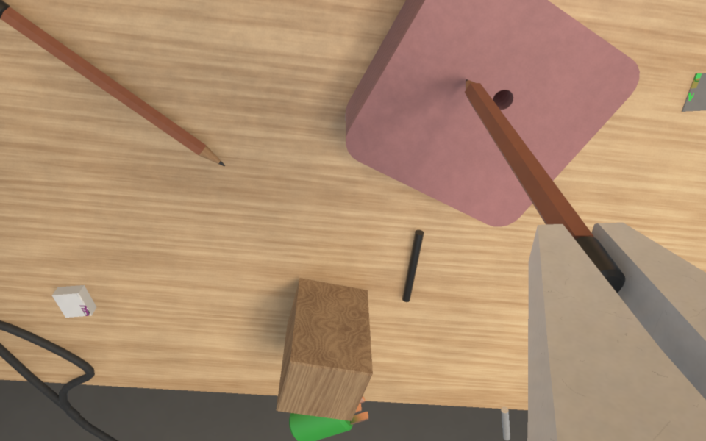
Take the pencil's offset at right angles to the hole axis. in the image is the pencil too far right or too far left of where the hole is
too far left
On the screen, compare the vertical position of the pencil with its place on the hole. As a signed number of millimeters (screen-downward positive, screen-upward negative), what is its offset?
-9.0 mm
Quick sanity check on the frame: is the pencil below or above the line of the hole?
Above
